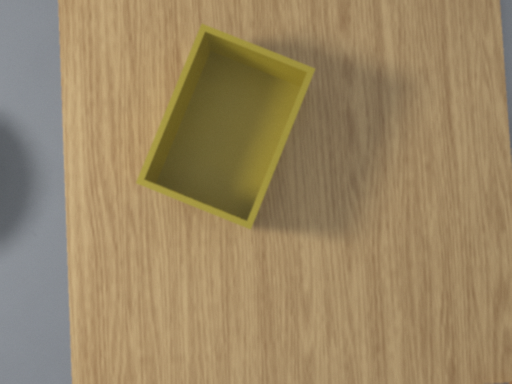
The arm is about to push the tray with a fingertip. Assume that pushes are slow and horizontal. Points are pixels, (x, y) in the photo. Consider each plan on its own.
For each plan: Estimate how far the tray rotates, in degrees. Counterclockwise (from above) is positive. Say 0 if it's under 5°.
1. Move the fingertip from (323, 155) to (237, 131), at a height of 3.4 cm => 0
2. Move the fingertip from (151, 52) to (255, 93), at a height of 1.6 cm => -38
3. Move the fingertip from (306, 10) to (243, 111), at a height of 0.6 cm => 0
